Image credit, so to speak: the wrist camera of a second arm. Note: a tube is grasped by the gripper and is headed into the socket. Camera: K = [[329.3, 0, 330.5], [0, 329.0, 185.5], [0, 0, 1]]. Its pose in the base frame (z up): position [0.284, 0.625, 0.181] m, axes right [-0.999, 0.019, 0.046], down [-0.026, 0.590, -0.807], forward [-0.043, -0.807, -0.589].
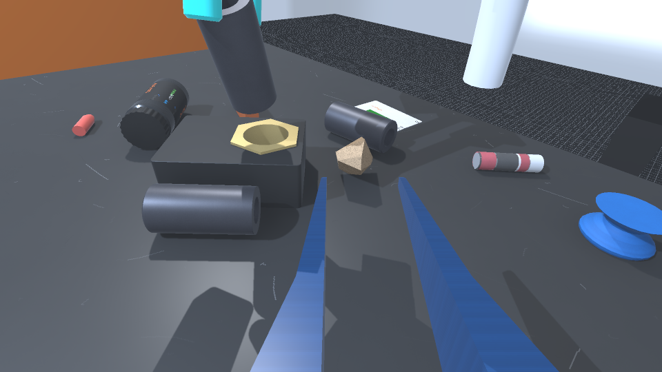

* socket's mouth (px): (266, 134)
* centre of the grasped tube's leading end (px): (253, 97)
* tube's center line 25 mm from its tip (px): (245, 71)
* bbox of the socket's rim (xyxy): [243, 124, 288, 145]
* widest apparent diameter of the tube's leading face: 47 px
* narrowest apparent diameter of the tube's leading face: 30 px
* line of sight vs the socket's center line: 63°
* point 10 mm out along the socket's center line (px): (265, 123)
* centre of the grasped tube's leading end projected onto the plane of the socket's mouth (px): (257, 137)
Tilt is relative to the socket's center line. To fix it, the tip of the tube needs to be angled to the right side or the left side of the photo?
It needs to be angled to the left side.
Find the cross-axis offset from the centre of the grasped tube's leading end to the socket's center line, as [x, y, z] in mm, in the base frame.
[-6.2, -7.5, 0.0]
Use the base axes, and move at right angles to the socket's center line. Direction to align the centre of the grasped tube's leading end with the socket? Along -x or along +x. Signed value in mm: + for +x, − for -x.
-6.2
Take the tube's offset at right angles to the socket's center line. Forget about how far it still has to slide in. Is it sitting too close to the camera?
Yes
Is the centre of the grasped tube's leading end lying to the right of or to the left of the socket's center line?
left
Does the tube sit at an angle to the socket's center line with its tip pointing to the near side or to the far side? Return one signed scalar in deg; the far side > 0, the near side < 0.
18
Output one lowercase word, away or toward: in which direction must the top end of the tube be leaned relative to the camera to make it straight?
away
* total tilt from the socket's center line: 21°
